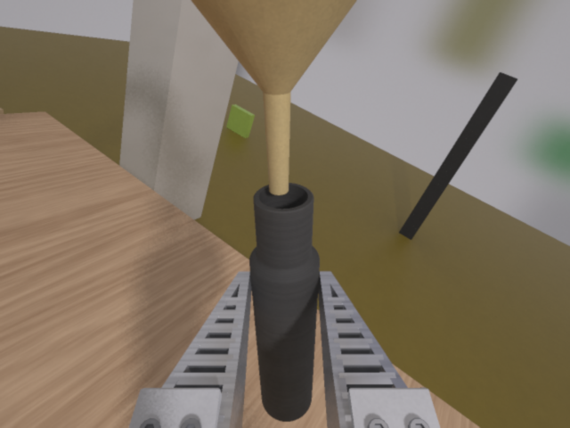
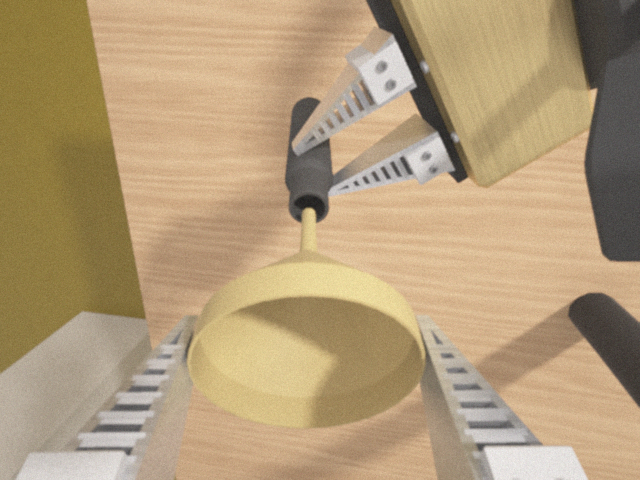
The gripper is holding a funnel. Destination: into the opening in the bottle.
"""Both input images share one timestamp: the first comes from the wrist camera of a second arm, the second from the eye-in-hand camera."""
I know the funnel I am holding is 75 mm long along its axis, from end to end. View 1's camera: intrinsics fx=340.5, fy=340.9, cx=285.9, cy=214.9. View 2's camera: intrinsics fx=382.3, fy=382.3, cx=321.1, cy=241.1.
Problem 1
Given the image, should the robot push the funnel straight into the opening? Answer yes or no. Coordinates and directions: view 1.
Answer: Yes. It's lined up and straight, so slide it straight in.
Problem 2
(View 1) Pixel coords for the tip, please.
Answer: (278, 190)
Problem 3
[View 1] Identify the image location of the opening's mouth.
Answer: (283, 195)
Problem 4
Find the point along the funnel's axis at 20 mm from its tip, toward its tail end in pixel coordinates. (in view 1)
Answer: (277, 120)
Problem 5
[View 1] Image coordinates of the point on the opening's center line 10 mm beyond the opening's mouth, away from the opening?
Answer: (283, 163)
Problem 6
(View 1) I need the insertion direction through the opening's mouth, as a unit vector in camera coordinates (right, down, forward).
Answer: [0.01, 0.84, 0.55]
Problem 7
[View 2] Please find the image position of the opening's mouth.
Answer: (308, 208)
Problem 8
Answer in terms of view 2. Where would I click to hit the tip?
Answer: (308, 213)
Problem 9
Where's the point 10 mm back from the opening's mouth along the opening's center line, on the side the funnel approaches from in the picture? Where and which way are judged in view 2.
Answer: (308, 222)
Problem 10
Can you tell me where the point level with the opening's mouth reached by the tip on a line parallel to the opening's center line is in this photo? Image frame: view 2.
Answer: (308, 211)
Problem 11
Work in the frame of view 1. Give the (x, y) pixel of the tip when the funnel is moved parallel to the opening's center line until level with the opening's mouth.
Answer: (278, 194)
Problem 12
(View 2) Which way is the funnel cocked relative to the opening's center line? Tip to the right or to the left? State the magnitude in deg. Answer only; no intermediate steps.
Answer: 0°
